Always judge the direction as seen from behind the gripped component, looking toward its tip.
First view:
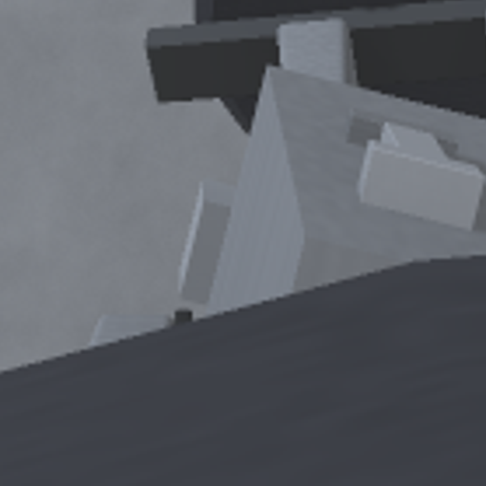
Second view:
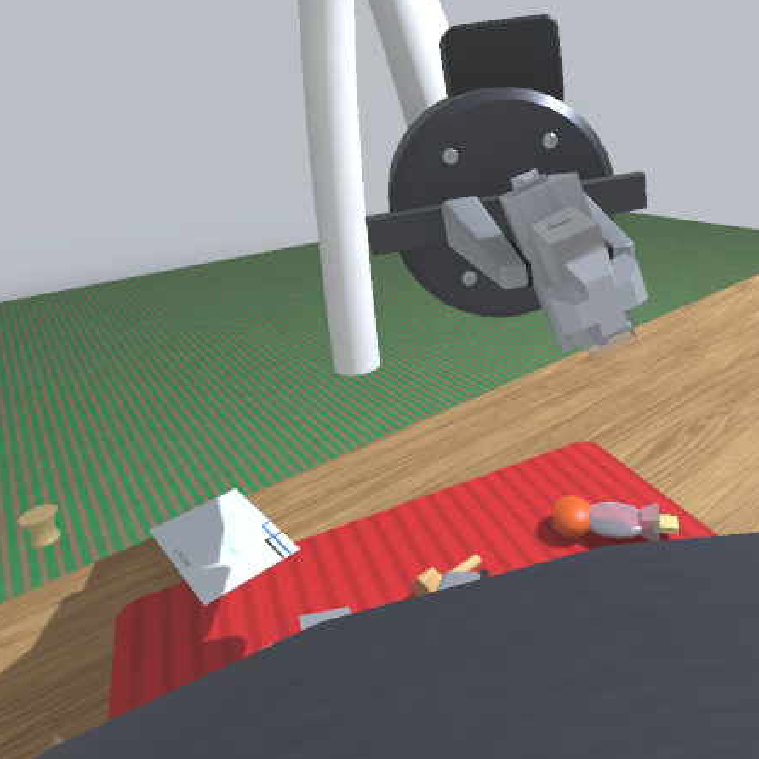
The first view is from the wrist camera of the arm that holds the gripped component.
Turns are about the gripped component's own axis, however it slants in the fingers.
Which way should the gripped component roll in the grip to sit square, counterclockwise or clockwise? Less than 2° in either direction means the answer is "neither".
Counterclockwise
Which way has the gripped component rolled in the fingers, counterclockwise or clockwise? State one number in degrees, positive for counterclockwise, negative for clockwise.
-14
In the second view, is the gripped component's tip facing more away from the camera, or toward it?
Toward
